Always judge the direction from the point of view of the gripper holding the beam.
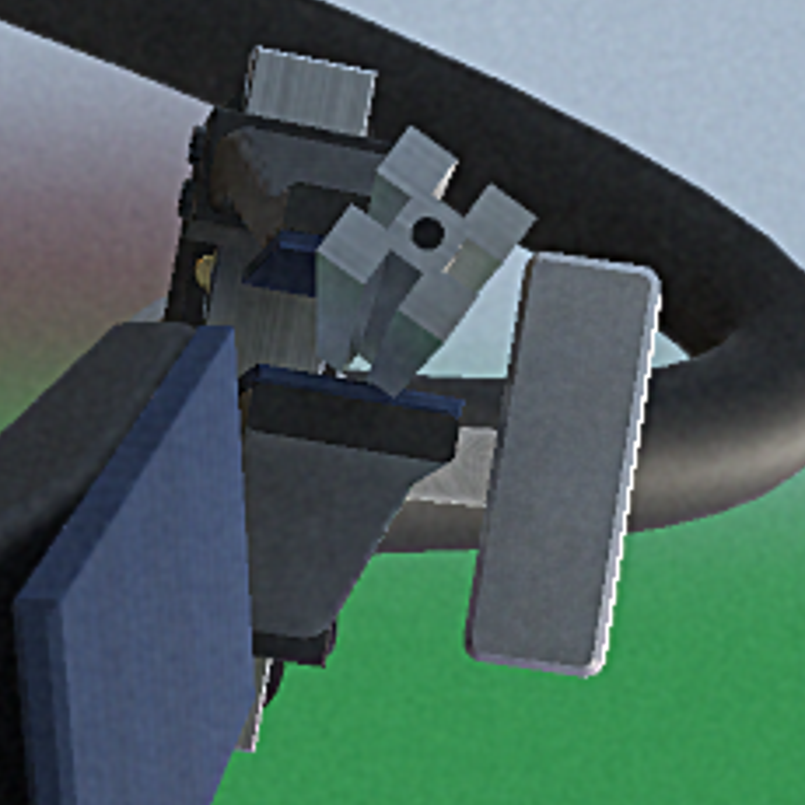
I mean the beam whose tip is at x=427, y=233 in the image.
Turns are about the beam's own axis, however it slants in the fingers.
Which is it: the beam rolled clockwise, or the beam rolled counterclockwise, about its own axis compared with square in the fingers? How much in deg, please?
26.4° counterclockwise

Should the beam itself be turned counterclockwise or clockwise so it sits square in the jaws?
clockwise
